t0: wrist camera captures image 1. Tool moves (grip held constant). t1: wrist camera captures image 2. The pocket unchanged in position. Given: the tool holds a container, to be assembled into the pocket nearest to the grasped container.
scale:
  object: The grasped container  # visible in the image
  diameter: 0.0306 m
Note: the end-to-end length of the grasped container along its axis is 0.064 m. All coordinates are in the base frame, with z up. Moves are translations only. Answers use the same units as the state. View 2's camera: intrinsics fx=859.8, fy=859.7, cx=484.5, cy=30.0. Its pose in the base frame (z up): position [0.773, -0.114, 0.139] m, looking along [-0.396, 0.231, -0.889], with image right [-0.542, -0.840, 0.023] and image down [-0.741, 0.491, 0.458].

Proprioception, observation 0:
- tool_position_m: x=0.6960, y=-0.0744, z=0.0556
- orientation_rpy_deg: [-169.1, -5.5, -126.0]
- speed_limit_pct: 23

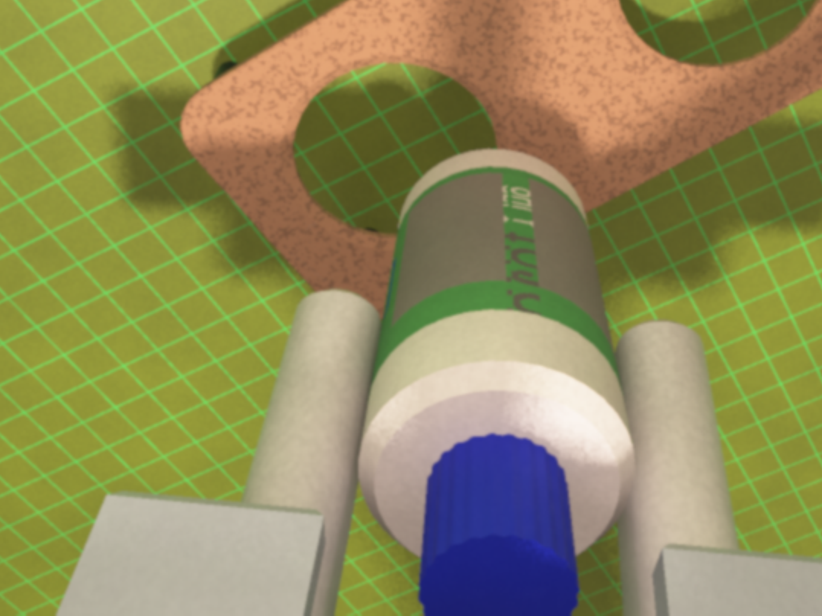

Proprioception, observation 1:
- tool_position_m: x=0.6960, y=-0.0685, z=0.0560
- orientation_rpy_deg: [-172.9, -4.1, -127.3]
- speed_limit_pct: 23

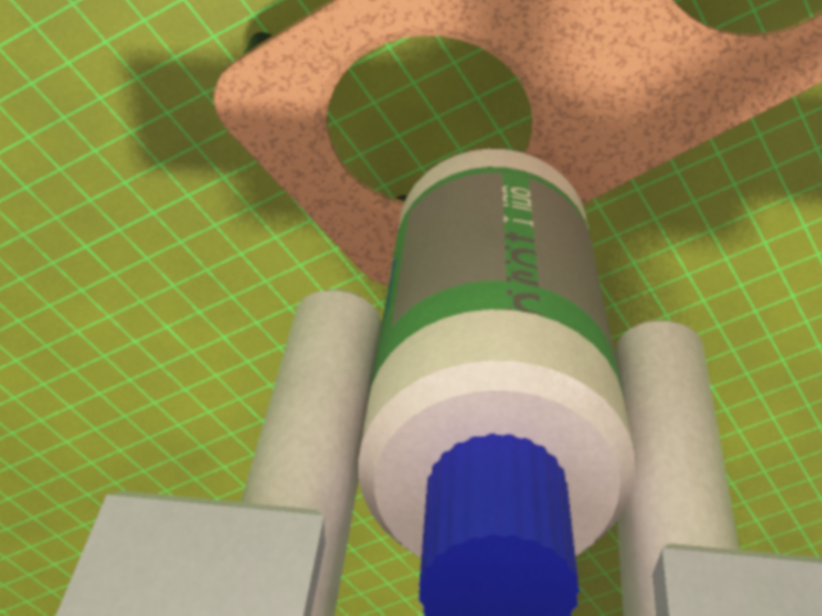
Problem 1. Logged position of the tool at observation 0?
x=0.6960, y=-0.0744, z=0.0556
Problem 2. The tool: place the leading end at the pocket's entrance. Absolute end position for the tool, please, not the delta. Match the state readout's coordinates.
x=0.7128, y=-0.0671, z=0.0475
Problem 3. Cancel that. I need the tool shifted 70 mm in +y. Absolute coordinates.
x=0.6960, y=0.0015, z=0.0560
